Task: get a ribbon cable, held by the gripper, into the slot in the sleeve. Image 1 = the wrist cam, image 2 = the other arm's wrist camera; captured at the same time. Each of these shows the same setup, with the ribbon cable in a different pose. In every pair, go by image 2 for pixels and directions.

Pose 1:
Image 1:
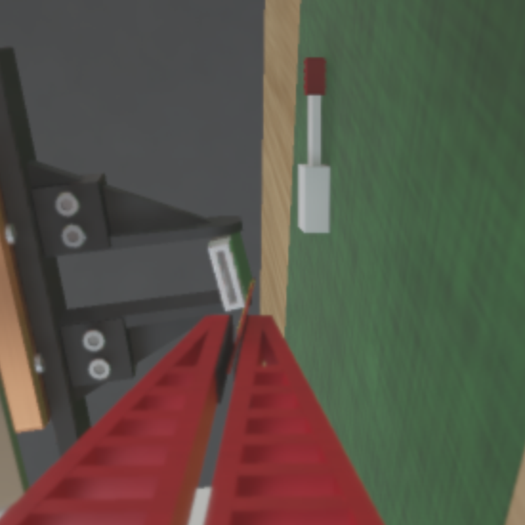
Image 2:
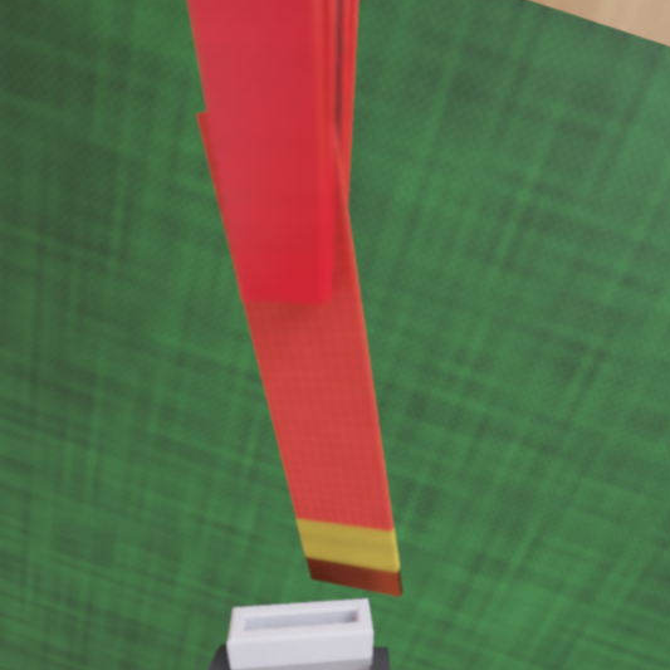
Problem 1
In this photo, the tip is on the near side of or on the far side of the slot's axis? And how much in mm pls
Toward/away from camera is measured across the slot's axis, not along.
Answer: far side, 3.9 mm
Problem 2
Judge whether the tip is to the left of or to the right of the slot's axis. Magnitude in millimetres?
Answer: right, 7.0 mm
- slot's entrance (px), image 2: [301, 618]

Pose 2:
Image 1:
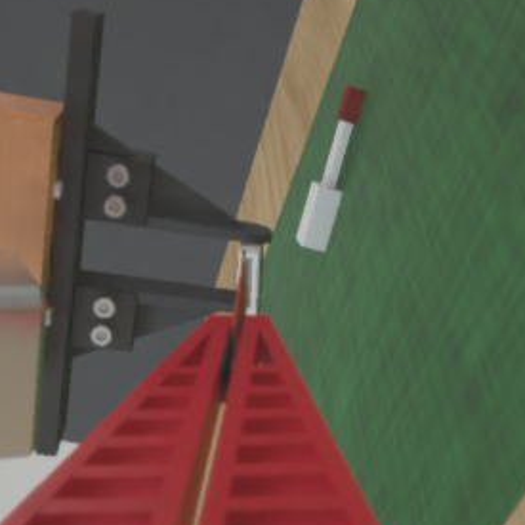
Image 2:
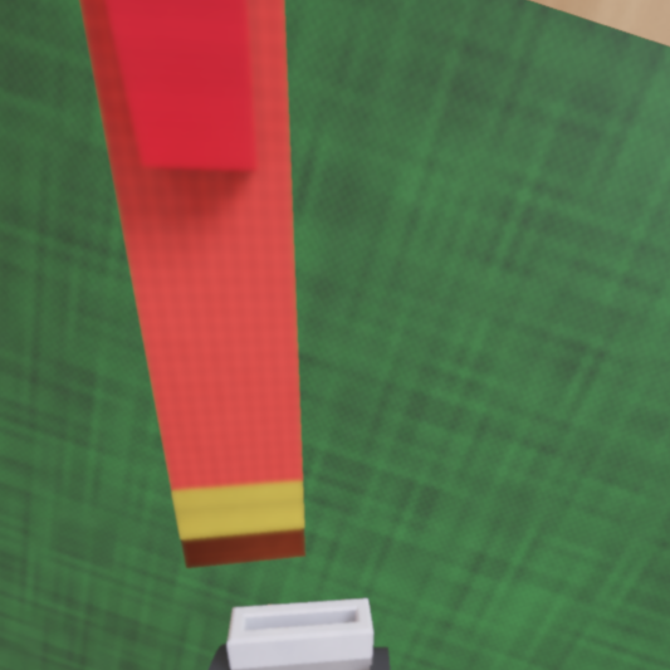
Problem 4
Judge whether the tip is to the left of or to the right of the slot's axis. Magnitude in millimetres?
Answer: left, 5.7 mm
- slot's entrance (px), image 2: [301, 618]

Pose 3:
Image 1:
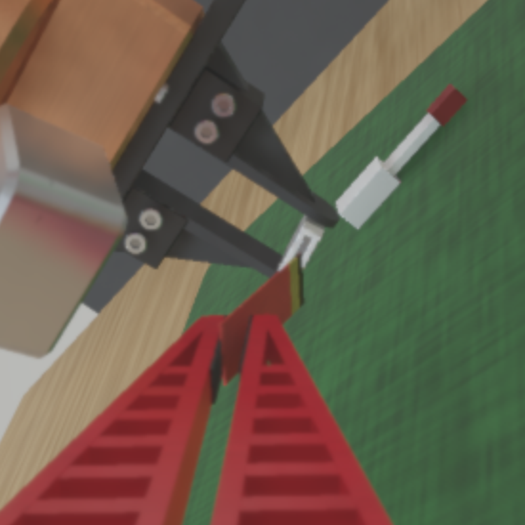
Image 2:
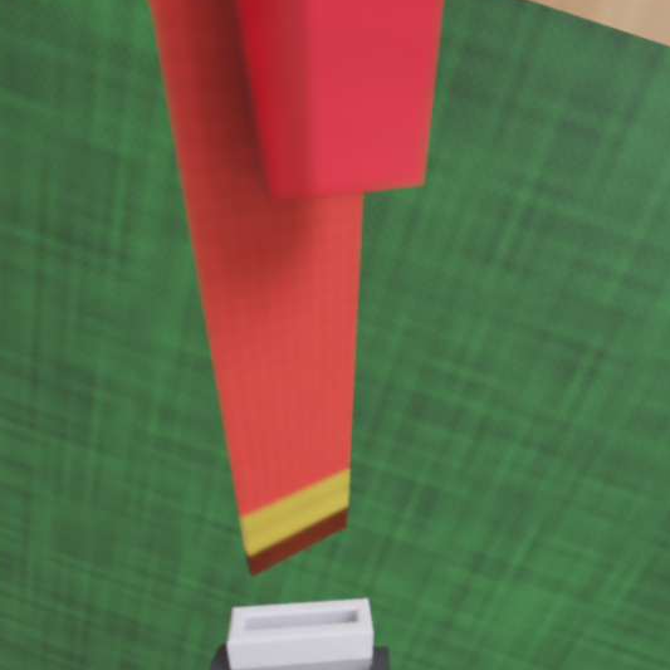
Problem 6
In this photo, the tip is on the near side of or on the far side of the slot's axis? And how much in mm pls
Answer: far side, 2.5 mm
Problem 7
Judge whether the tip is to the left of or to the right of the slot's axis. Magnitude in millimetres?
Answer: right, 0.3 mm
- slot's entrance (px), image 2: [301, 618]

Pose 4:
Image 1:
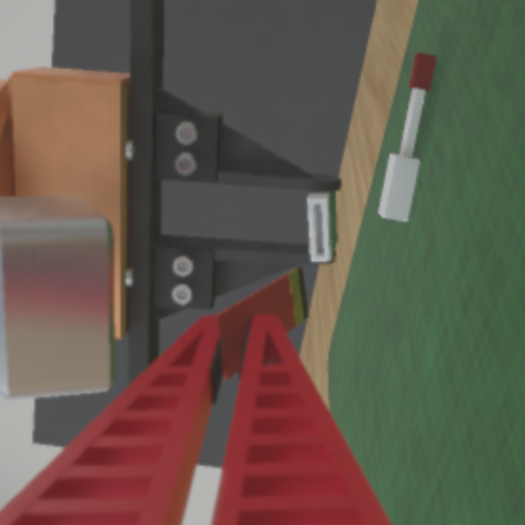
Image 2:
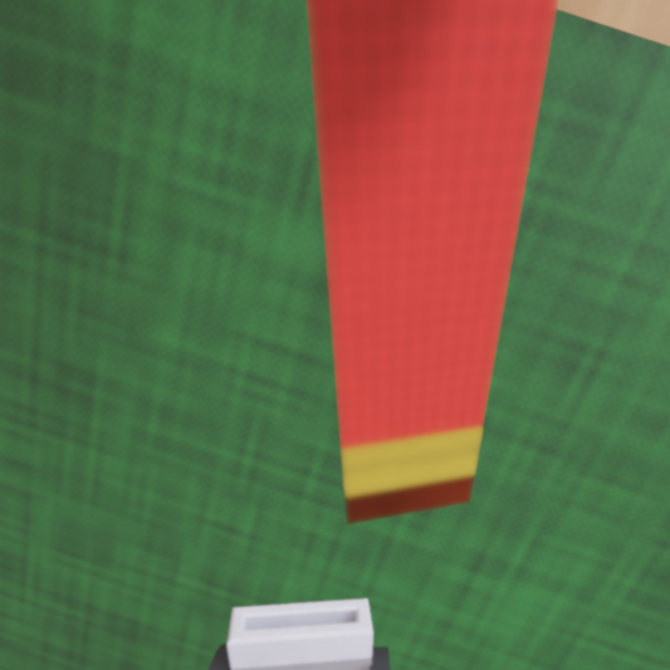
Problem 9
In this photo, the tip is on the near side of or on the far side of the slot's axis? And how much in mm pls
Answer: near side, 1.5 mm
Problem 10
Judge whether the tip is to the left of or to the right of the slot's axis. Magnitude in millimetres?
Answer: right, 11.9 mm
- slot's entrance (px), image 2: [301, 618]

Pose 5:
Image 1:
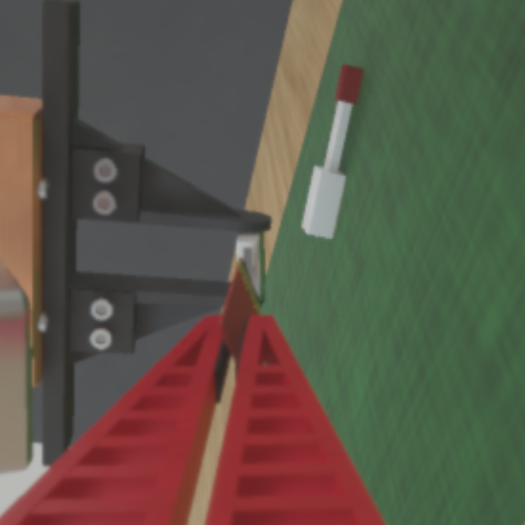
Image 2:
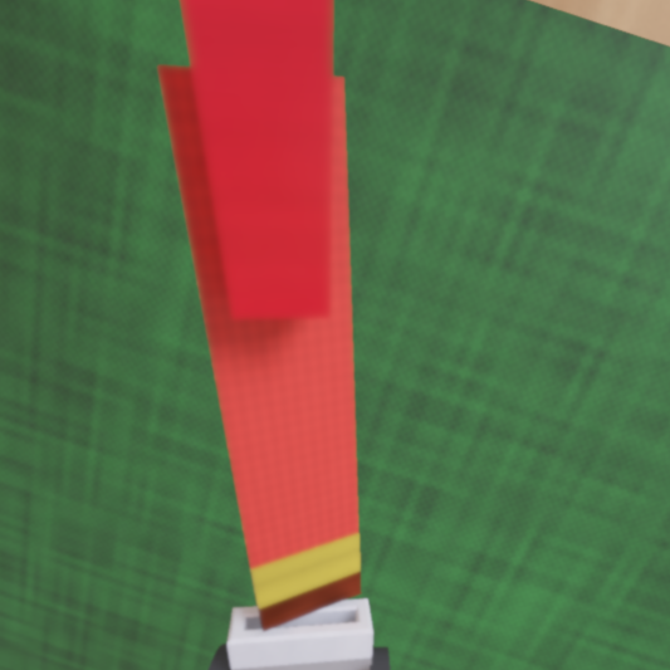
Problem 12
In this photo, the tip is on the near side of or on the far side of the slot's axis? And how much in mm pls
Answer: far side, 0.4 mm
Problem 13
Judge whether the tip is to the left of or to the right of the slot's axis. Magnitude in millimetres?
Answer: right, 1.5 mm
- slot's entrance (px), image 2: [301, 618]

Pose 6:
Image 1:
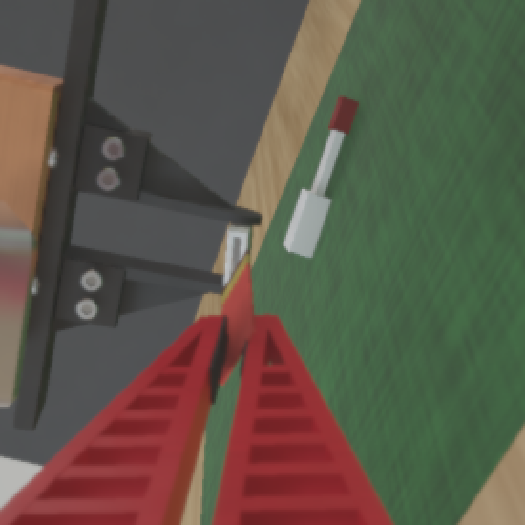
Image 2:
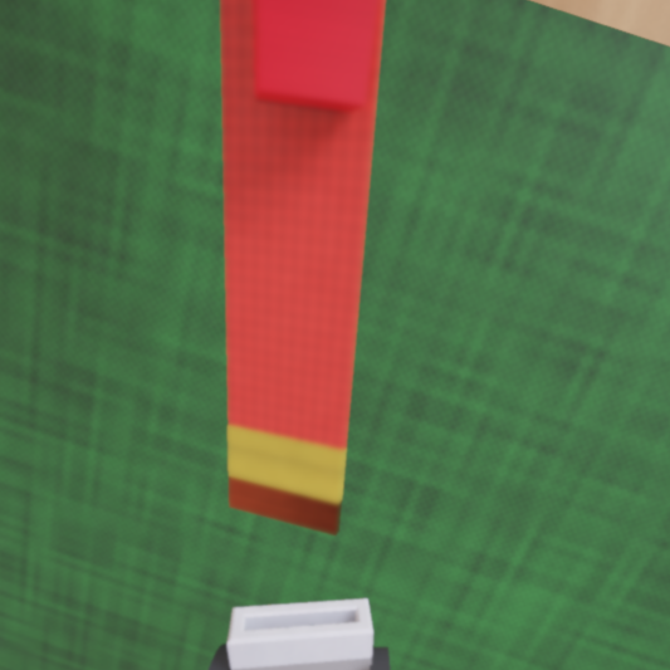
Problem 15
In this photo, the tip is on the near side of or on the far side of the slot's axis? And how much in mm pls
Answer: far side, 1.2 mm
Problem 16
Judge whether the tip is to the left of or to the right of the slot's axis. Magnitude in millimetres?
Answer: left, 1.5 mm
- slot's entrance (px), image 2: [301, 618]
